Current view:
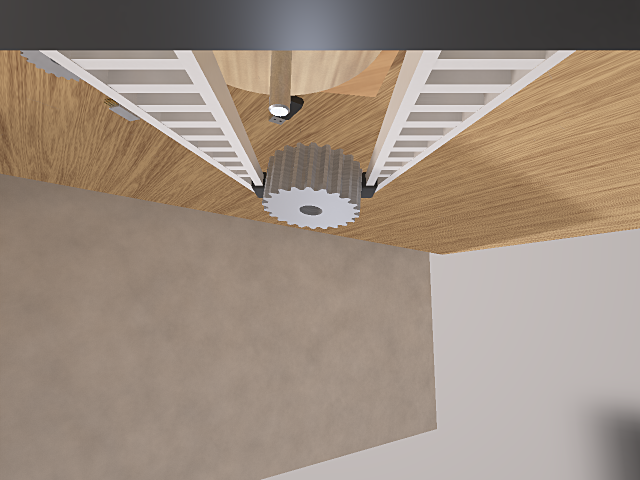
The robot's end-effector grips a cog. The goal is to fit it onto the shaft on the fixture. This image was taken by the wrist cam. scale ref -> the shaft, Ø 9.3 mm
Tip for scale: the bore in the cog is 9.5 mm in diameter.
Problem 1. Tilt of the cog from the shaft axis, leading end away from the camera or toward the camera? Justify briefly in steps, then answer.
If it were straight, the cog would be seen about 68° from end-on
It's seen about 59° from end-on
Its tail end leans 68 - 59 = 9° toward the camera, so its leading end points away from the camera
So: Away
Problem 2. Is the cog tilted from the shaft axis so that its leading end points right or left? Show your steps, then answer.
Leading end at [315, 170]
10 mm back along its center line: [312, 191]
If it were straight, that would be at [314, 192]
The difference has a component of 2.0 px left
At about 2.38 px/mm, that's 2.0 / 2.38 = 0.8 mm
Its tail end leans asin(0.8 / 10) = 5° that way, so its leading end points right
So: Right
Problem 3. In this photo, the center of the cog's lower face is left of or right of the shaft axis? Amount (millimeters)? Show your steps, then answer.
Leading end at [315, 170], shaft at [279, 111]
Gap along the axis ≈ 26.3 mm
Pushed straight on, it lands at [316, 113]
Its miss has a component of 37.1 px right
Scale that way ≈ 2.29 px/mm
Offset = 37.1 / 2.29 = 16.2 mm
So: Right, 16.2 mm
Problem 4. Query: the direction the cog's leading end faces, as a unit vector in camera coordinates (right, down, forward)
[0.09, -0.94, 0.34]
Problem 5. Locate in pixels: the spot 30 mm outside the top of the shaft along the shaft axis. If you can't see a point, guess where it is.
[276, 176]
